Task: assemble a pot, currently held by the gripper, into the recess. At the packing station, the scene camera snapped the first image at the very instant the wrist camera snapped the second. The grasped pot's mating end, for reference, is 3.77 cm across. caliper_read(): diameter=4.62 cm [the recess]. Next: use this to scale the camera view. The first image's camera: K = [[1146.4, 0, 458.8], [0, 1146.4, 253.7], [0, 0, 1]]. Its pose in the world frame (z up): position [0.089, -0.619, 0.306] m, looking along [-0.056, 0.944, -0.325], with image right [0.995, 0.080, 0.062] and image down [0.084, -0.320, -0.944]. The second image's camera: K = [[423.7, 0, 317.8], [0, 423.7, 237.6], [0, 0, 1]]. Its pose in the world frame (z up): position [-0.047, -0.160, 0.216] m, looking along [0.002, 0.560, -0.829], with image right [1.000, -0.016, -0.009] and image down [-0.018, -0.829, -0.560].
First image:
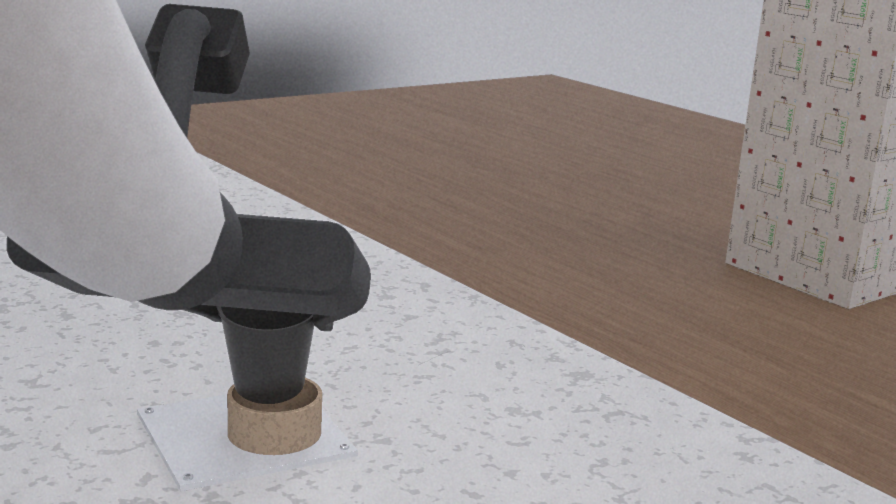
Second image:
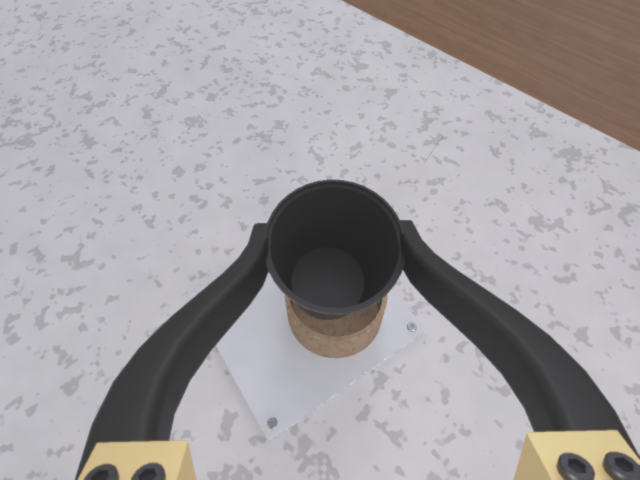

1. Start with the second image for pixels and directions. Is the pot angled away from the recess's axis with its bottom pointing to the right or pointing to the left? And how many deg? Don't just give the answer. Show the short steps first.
Bottom at [327, 281]
50 mm back along its center line: [334, 245]
If it were straight, that would be at [329, 221]
The difference has a component of 6.4 px to the right
At about 2.58 px/mm, that's 6.4 / 2.58 = 2.5 mm
Its back end leans asin(2.5 / 50) = 3° that way, so its bottom points to the left
Answer: 3° left
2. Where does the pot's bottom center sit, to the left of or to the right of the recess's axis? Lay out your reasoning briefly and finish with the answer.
Bottom at [327, 281], recess at [335, 291]
Gap along the axis ≈ 4.1 mm
Pushed straight in, it lands at [327, 285]
Its miss has a component of 8.4 px to the left
Scale that way ≈ 2.01 px/mm
Offset = 8.4 / 2.01 = 4.2 mm
Answer: Left
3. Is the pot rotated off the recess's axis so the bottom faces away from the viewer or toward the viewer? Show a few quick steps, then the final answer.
Bottom at [327, 281]
50 mm back along its center line: [334, 245]
If it were straight, that would be at [329, 221]
The difference has a component of 21.9 px toward the viewer
At about 2.12 px/mm, that's 21.9 / 2.12 = 10.3 mm
Its back end leans asin(10.3 / 50) = 12° that way, so its bottom points away from the viewer
Answer: Away
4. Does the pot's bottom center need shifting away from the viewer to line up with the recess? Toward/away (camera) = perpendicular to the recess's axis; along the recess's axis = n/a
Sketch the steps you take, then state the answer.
The second image: bottom at [327, 281], recess at [335, 291]
The first image: bottom at [269, 382], recess at [275, 392]
Let g be the gap along the axis, d the offset away from the second image's camera, and s the offset to the right in the second image
s ≈ -4.2 mm
In the second image it looks 4.5 mm out along the axis: 0.45 g + 0.89 d + 0.02 s = 4.5
In the first image it looks 5.5 mm out along the axis: 0.9 g + 0.42 d - 0.13 s = 5.5
Solving: g = 4.1 mm, d = 3.1 mm
Answer: No
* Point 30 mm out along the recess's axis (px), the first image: [275, 341]
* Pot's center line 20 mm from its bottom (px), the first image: [269, 352]
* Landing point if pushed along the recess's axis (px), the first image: [269, 389]
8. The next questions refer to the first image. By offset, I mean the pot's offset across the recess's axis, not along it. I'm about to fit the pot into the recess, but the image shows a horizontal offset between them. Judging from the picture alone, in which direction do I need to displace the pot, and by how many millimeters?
Right, 3.1 mm.
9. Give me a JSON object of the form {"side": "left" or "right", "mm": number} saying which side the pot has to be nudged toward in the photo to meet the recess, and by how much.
{"side": "right", "mm": 3.1}
